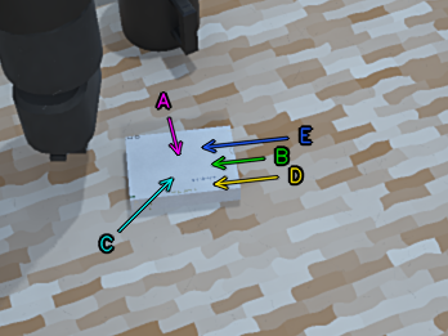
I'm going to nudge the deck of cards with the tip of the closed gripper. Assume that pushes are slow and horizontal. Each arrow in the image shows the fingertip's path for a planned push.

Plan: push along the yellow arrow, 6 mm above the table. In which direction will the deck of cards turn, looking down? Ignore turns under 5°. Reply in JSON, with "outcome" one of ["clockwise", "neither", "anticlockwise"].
{"outcome": "clockwise"}

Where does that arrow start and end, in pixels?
From [277, 177] to [215, 184]
